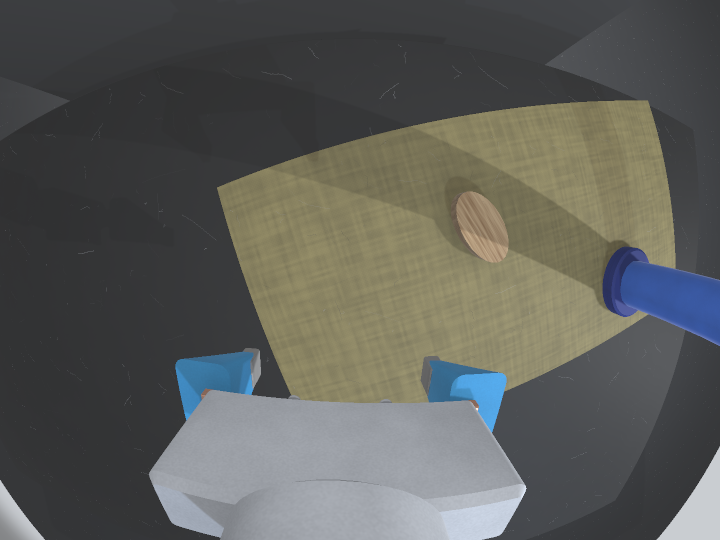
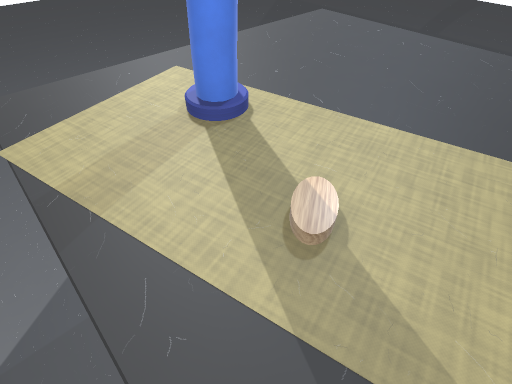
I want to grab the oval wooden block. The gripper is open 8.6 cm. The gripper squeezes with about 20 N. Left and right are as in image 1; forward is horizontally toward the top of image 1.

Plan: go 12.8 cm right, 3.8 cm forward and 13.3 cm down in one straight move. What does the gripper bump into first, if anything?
Nothing
